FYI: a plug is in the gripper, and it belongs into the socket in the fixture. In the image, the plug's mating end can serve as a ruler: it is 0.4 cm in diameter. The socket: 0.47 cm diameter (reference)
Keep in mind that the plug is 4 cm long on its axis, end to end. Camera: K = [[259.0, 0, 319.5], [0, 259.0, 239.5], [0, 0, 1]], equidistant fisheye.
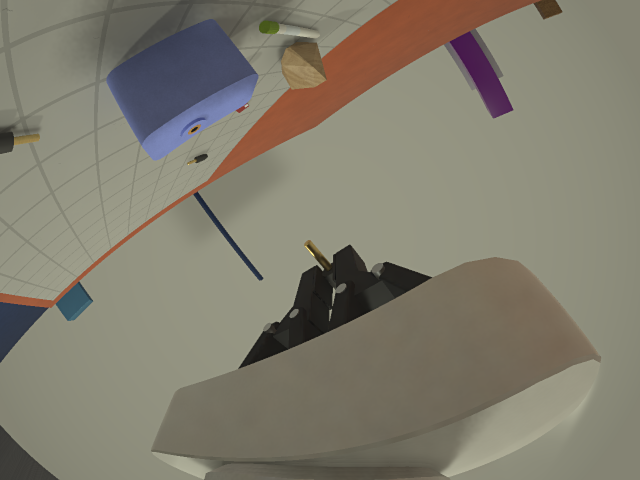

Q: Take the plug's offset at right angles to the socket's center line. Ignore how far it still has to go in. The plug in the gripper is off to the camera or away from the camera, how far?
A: To the camera, 30 mm.

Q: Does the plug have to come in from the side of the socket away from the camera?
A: No

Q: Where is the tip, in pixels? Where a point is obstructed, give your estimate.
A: [306, 242]

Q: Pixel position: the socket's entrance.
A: [194, 129]

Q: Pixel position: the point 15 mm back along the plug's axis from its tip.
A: [326, 264]

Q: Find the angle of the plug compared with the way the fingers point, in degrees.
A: 90

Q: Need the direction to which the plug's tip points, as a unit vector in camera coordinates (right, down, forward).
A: [-0.60, -0.72, -0.34]

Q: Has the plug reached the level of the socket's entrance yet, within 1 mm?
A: No

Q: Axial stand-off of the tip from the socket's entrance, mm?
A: 83 mm

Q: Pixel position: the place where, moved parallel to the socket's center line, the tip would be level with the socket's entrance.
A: [202, 97]
